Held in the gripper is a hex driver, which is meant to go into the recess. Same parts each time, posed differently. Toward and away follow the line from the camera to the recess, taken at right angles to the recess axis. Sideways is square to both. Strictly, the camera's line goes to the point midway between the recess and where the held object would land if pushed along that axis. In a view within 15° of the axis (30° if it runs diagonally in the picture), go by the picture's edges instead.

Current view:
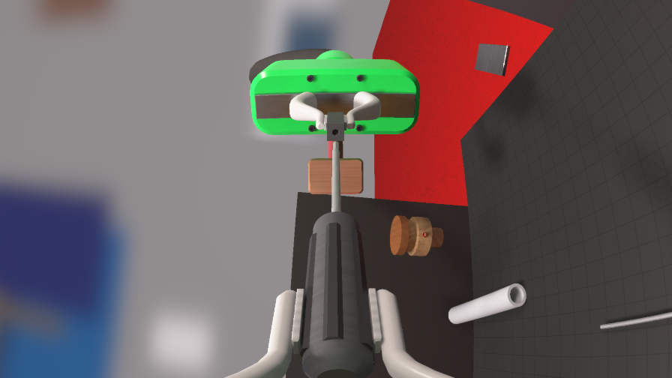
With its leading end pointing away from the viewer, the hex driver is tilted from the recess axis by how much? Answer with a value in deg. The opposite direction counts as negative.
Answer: 0.0

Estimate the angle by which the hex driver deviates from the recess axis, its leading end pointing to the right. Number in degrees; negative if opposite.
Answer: 0.0

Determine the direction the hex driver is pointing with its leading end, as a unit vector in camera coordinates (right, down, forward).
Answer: [0.00, -0.47, 0.88]

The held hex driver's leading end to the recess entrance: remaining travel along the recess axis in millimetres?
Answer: 17.9 mm

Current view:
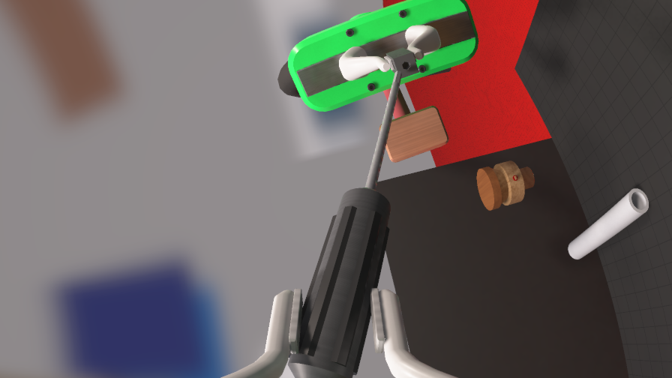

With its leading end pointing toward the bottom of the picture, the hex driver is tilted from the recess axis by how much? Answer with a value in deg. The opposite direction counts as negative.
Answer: -20.8

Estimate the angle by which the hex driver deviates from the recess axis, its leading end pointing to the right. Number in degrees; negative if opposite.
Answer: +14.7

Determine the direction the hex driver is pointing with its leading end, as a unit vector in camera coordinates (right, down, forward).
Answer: [0.25, -0.73, 0.63]

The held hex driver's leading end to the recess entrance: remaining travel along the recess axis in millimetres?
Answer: Unclear when looking along the axis: roughly 0 to 7 mm. A side view would help.

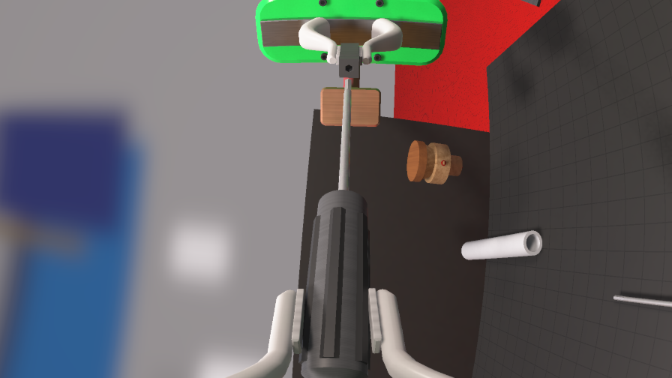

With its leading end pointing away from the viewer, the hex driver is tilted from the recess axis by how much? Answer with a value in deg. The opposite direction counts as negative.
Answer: -3.1

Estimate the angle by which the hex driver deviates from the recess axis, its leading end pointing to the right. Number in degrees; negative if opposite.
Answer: -0.5

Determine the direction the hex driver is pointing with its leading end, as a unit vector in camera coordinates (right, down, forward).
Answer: [0.05, -0.71, 0.70]

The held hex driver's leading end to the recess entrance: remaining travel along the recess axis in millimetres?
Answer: 9.5 mm

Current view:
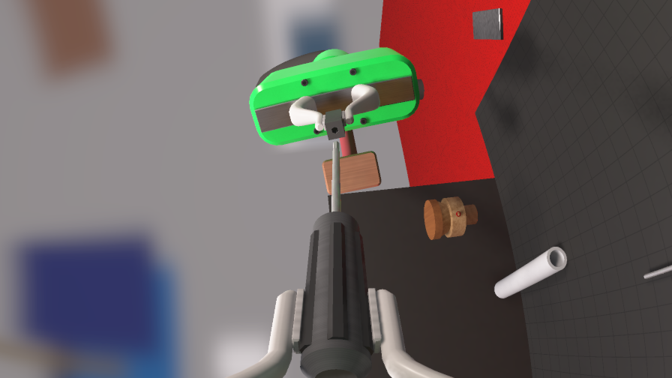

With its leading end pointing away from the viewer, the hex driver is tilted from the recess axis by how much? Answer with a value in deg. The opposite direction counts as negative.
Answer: -0.1

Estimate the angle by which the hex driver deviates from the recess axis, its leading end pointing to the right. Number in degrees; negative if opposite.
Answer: +0.3

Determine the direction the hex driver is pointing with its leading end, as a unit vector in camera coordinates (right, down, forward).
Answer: [0.00, -0.47, 0.88]

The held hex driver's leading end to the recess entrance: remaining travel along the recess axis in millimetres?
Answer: 18.3 mm

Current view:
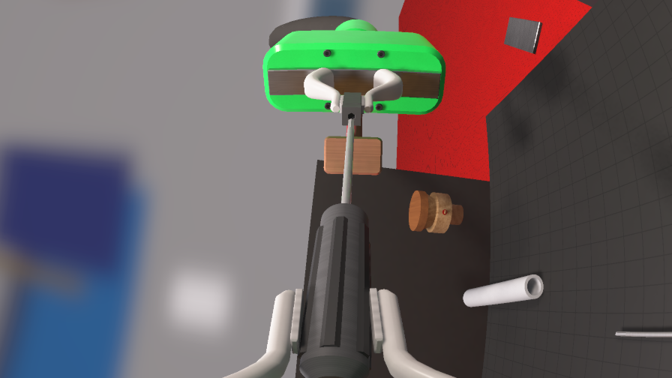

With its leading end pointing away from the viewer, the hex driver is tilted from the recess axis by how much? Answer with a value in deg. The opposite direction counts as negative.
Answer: -0.3

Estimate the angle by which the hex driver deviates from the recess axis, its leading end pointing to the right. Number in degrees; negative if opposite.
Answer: -0.2

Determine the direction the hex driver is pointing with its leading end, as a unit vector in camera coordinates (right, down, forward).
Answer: [0.06, -0.56, 0.82]

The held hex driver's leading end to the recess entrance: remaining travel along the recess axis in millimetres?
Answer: 6.3 mm

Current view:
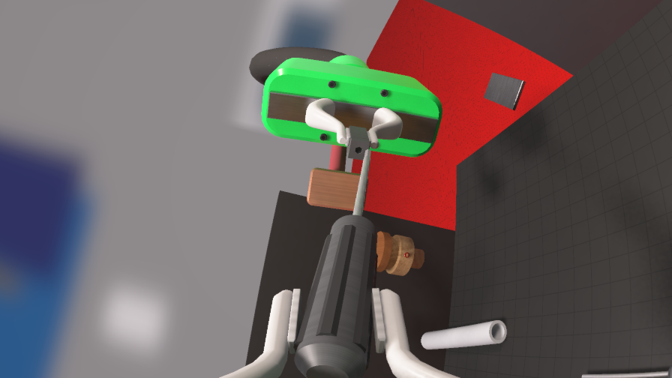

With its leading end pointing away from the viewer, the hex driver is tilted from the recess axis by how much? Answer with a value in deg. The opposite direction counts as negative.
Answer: +3.8

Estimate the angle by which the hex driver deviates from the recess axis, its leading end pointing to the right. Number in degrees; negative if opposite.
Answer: +7.6

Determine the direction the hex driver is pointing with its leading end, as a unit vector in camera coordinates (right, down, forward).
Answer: [0.14, -0.43, 0.89]

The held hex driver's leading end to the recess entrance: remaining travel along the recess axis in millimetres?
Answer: 1.1 mm

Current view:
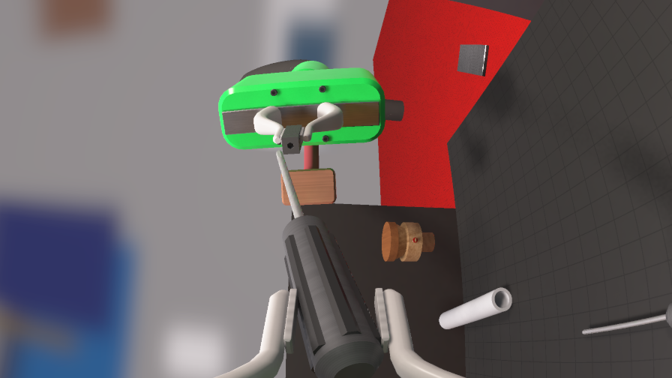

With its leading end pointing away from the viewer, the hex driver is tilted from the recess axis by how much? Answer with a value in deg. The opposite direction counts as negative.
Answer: +6.1

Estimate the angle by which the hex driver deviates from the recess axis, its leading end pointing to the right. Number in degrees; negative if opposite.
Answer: -12.9

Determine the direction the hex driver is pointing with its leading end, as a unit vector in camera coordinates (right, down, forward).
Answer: [-0.25, -0.42, 0.87]

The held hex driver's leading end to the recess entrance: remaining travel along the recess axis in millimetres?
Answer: 21.1 mm

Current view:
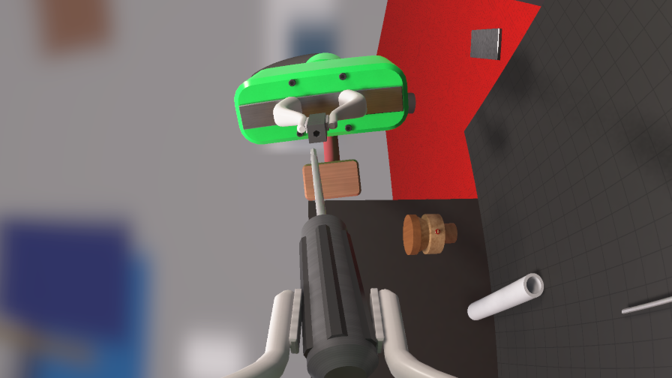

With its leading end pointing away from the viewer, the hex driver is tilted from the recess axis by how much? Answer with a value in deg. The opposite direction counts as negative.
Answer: +1.7

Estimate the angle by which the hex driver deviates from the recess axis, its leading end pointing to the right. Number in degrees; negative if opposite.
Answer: -5.5

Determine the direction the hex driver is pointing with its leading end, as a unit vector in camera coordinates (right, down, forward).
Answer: [-0.10, -0.43, 0.89]

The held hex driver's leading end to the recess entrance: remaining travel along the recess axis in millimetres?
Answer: 12.0 mm
